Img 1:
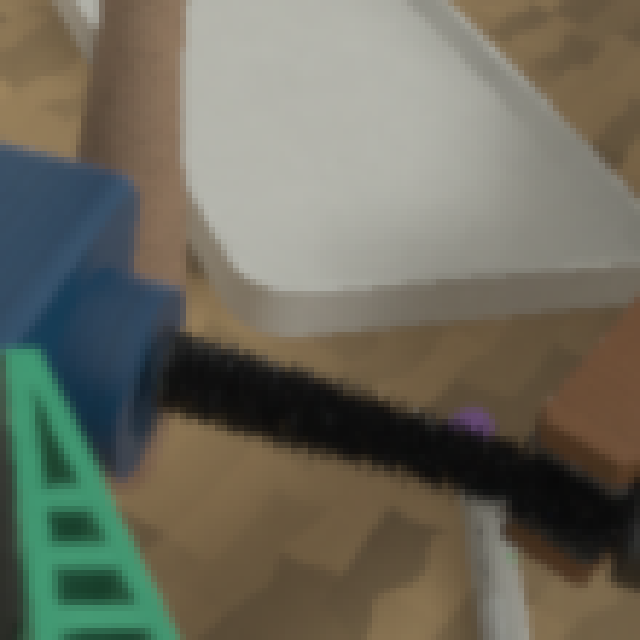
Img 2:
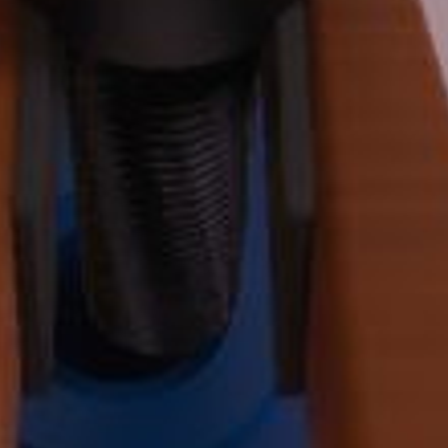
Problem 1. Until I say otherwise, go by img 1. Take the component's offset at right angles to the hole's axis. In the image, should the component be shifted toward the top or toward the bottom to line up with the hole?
Toward the bottom
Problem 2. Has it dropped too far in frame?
No
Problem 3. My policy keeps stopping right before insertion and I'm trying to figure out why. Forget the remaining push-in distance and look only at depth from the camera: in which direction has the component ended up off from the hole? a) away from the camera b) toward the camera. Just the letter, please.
b
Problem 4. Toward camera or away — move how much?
2.0 mm away from the camera.
